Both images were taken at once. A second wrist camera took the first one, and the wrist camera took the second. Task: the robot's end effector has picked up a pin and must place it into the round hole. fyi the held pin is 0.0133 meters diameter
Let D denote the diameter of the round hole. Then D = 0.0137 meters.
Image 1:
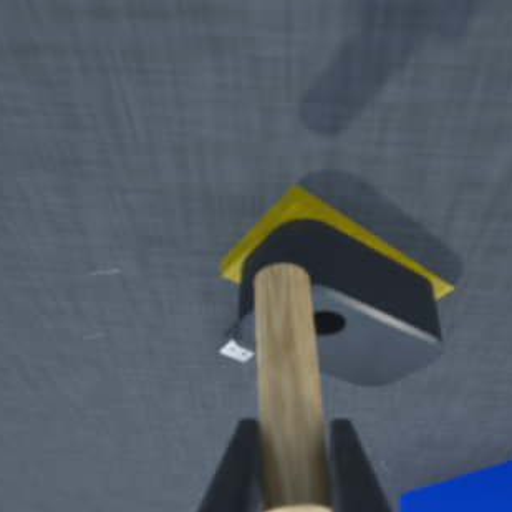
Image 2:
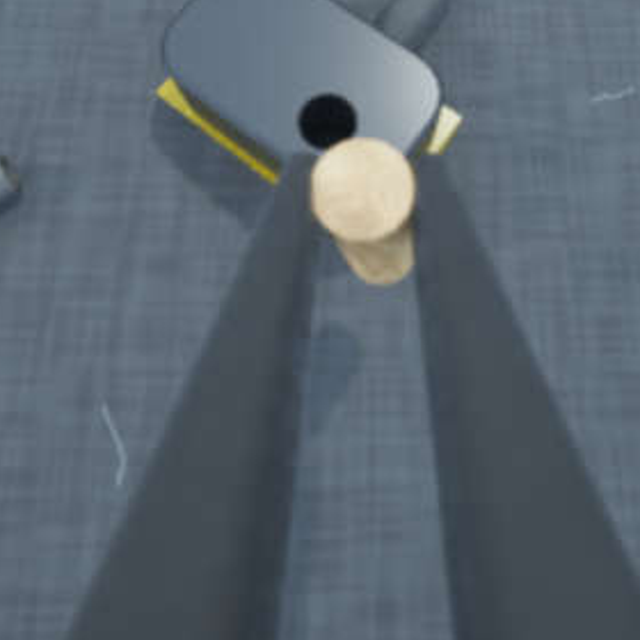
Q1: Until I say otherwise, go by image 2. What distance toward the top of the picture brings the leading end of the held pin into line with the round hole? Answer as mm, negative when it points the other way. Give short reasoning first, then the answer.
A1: Tip at [381, 250], round hole at [327, 121]
Gap along the axis ≈ 6.8 mm
Pushed straight in, it lands at [381, 255]
Its miss has a component of 133.7 px toward the bottom of the picture
Scale that way ≈ 4.54 px/mm
Offset = 133.7 / 4.54 = 29.4 mm
Final answer: 29.4

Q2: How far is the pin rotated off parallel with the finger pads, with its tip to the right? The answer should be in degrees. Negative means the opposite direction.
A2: 4

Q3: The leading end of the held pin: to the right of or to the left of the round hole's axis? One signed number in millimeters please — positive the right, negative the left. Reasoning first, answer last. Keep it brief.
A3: Tip at [381, 250], round hole at [327, 121]
Gap along the axis ≈ 6.8 mm
Pushed straight in, it lands at [381, 255]
Its miss has a component of 54.1 px to the right
Scale that way ≈ 4.59 px/mm
Offset = 54.1 / 4.59 = 11.8 mm
Final answer: 11.8

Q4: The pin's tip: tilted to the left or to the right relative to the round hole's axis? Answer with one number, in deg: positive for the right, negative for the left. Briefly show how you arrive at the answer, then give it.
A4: Tip at [381, 250]
50 mm back along its center line: [365, 197]
If it were straight, that would be at [389, 191]
The difference has a component of 23.9 px to the left
At about 7.24 px/mm, that's 23.9 / 7.24 = 3.3 mm
Its back end leans asin(3.3 / 50) = 4° that way, so its tip points to the right
Final answer: 4

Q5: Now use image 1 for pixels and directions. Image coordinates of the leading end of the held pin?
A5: [281, 281]

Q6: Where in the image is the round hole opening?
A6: [323, 323]

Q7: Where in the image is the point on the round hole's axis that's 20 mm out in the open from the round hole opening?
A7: [325, 383]

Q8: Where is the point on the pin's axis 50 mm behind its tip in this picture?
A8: [295, 483]

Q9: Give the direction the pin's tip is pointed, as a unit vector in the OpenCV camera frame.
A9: [-0.07, -0.85, 0.53]

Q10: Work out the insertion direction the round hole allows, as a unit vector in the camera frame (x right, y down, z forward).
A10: [0.00, -0.86, 0.52]

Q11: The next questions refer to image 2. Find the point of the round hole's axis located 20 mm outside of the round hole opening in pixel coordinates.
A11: [323, 89]

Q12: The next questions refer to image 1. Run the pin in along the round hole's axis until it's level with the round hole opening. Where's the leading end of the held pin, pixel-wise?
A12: [282, 259]
